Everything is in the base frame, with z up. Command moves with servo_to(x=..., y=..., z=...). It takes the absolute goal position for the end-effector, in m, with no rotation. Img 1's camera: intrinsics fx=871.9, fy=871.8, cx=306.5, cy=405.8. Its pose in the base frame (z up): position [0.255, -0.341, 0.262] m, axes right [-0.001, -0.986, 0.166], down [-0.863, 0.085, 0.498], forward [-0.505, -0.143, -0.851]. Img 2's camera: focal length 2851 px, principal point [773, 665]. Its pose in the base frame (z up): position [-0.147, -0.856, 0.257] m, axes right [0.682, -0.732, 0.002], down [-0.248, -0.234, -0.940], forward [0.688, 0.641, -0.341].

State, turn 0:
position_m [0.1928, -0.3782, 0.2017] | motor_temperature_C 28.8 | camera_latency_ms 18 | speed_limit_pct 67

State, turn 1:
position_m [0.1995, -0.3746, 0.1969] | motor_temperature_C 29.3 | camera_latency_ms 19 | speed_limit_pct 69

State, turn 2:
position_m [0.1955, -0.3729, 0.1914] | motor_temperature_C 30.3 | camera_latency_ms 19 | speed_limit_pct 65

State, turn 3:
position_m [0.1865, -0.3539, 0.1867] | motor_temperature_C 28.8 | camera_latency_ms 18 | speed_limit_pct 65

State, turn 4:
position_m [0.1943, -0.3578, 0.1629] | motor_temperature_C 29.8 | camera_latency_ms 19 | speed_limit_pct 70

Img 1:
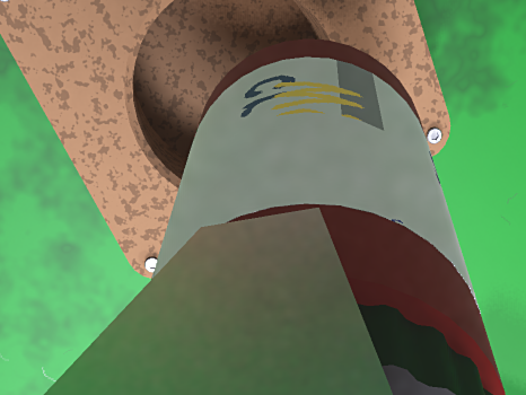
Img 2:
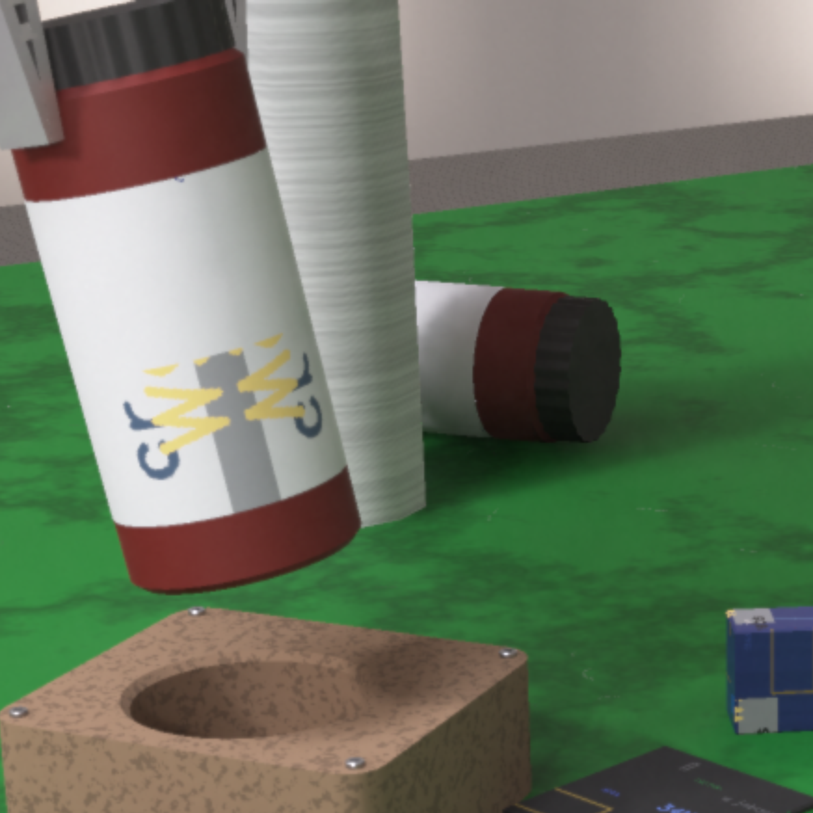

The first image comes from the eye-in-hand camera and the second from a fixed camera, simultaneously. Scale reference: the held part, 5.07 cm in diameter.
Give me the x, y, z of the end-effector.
[0.1943, -0.3578, 0.1629]
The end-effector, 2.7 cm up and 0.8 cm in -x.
servo_to(x=0.1863, y=-0.3578, z=0.1899)
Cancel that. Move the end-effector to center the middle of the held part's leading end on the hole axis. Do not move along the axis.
servo_to(x=0.2009, y=-0.3459, z=0.1629)
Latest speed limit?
70%
